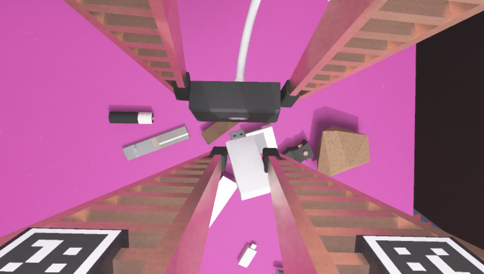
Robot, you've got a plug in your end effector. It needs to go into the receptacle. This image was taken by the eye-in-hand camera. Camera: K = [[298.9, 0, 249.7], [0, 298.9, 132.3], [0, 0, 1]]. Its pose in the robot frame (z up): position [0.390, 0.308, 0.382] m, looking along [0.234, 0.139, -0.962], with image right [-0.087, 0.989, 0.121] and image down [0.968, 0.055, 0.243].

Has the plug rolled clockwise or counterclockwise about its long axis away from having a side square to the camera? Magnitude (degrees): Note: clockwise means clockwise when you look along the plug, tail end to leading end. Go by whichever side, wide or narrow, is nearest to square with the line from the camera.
Can't tell exactly from this view: somewhere between 25° clockwise and 6° counterclockwise. I'd look again from closer, or from another side.
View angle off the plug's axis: 56°
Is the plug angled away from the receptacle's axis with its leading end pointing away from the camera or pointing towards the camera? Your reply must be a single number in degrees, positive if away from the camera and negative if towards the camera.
22
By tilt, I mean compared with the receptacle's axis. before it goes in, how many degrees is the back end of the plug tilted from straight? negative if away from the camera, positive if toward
+22°
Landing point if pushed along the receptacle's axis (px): x=236, y=119
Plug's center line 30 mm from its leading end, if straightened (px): x=234, y=188
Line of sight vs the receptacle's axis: 74°
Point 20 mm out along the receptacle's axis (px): x=237, y=155
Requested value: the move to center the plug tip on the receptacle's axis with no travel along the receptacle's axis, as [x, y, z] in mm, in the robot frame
[-0.6, 0.5, 1.1]
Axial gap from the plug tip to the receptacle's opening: 0.68 cm
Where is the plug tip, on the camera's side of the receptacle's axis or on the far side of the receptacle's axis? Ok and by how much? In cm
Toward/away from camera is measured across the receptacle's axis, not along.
Far side, 0.12 cm
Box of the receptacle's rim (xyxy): [229, 117, 246, 119]
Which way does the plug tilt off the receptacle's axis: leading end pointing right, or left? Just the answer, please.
Left
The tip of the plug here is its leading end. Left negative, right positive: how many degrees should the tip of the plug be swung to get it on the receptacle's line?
16°
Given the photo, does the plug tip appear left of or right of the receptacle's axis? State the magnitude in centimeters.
Left, 0.06 cm
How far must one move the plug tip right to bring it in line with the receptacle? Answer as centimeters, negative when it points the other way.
0.06
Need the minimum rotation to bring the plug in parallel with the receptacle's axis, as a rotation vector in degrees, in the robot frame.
[6, 23, -13]
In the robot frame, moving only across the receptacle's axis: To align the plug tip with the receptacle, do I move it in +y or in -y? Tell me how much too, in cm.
+y, 0.05 cm
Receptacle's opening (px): x=238, y=118
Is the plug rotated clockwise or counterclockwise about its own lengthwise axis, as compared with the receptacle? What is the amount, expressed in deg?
Hard to tell from this view: probably between 6° clockwise and 25° counterclockwise. I'd look again from closer, or from another side.
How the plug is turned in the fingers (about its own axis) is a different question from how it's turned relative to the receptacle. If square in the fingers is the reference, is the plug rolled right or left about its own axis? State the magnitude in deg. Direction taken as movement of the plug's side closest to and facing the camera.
Can't tell exactly from this view: somewhere between 9° left and 22° right. I'd look again from closer, or from another side.
